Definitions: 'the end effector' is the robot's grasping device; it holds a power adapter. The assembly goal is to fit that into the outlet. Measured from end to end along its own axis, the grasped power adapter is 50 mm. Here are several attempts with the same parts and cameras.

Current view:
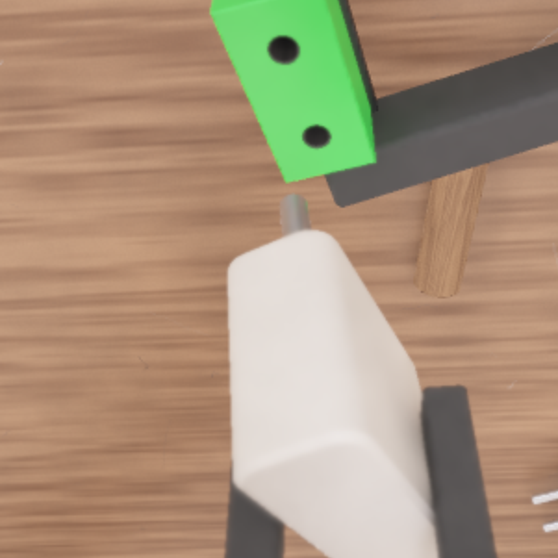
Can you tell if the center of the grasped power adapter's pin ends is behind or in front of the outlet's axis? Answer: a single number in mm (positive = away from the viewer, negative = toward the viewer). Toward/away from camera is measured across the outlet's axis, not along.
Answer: 10.1
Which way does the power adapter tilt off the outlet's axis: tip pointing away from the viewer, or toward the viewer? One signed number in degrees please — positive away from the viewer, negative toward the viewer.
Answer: 1.2
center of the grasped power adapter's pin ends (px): [318, 241]
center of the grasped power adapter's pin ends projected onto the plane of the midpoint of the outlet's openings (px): [316, 141]

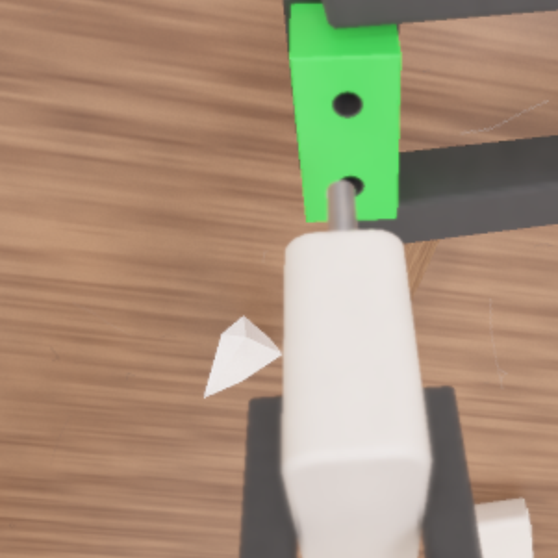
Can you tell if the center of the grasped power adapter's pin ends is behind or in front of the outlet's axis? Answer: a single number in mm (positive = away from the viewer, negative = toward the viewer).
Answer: -0.9
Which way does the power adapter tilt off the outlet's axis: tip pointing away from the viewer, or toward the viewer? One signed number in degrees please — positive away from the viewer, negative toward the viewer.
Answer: -2.8
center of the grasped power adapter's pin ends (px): [342, 230]
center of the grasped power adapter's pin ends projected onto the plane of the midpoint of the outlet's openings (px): [338, 144]

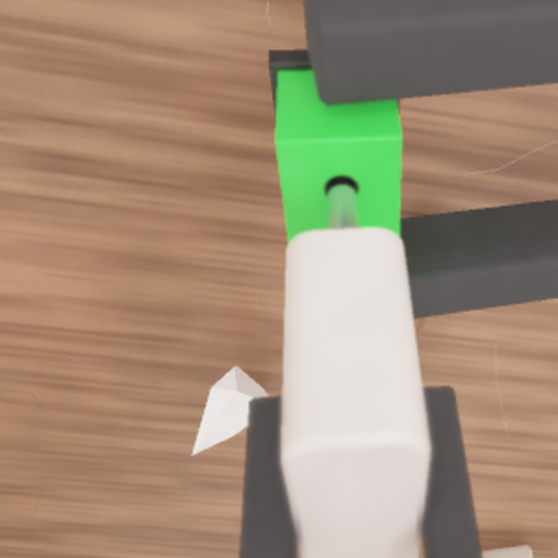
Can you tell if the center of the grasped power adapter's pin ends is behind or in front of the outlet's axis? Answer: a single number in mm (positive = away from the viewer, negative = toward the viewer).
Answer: 0.0
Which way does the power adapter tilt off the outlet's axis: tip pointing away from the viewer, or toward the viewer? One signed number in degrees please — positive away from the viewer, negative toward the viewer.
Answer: 0.0
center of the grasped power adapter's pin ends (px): [343, 237]
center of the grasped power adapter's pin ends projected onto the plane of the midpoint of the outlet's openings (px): [343, 231]

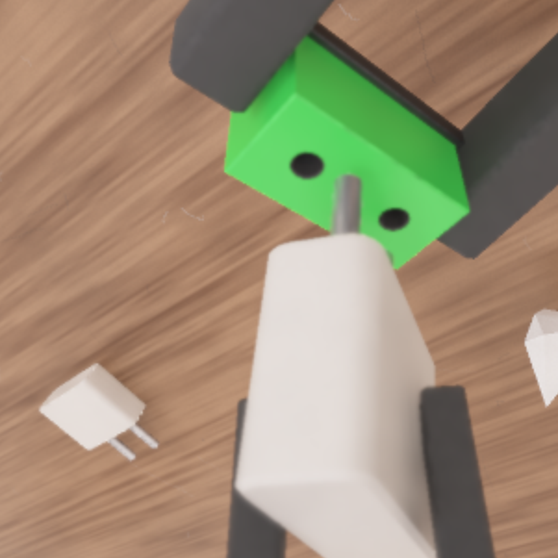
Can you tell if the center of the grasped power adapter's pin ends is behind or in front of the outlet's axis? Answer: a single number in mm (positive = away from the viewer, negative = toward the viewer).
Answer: 0.5
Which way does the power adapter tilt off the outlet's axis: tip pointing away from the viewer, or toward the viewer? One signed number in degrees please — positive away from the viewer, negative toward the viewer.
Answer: -7.5
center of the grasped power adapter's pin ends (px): [366, 220]
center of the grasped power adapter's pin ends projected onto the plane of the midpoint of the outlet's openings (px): [363, 195]

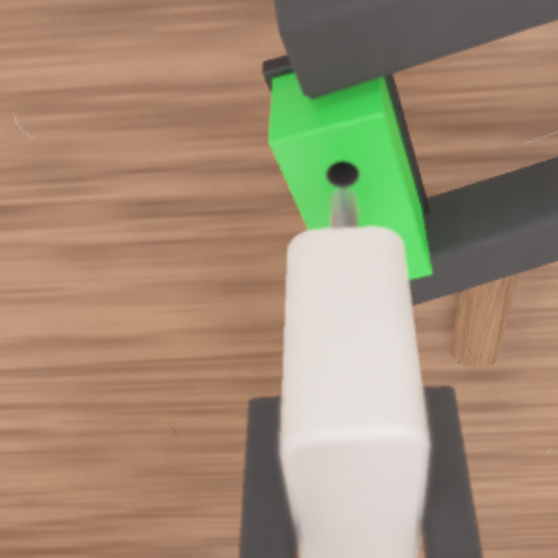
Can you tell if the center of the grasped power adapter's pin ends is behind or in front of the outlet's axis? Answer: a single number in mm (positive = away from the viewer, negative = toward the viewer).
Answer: -0.6
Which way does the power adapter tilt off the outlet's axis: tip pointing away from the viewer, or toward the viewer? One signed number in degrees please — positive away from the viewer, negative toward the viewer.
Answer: 0.0
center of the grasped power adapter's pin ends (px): [345, 240]
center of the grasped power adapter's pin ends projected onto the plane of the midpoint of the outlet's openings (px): [344, 214]

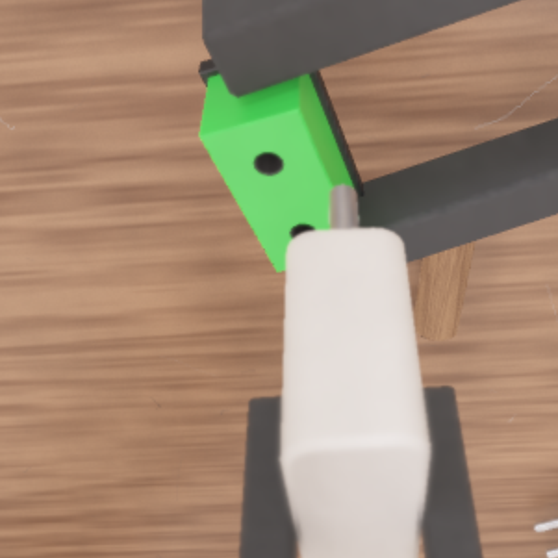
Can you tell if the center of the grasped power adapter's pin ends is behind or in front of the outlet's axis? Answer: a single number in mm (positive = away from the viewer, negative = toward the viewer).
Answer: -10.4
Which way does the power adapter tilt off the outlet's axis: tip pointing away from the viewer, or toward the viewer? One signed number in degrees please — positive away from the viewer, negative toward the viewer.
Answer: -0.3
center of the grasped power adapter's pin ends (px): [344, 236]
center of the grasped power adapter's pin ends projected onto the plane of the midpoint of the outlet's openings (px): [340, 158]

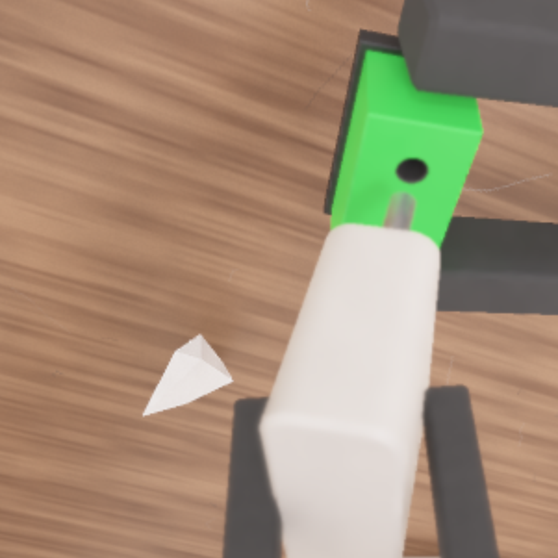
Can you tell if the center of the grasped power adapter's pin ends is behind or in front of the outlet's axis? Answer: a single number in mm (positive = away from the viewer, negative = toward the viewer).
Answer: -0.1
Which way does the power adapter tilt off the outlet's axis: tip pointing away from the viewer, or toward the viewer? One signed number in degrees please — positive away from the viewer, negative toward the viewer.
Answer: 2.9
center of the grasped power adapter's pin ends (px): [401, 244]
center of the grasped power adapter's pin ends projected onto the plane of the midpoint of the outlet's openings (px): [399, 212]

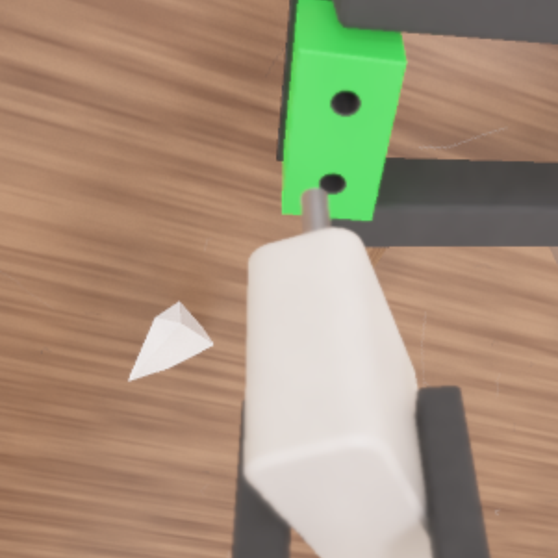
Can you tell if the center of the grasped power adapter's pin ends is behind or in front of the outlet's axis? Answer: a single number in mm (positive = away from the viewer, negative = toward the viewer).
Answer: -0.3
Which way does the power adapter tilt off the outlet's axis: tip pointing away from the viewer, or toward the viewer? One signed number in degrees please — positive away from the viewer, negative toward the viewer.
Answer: -0.5
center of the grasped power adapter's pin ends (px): [332, 236]
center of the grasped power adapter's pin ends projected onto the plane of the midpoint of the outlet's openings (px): [329, 144]
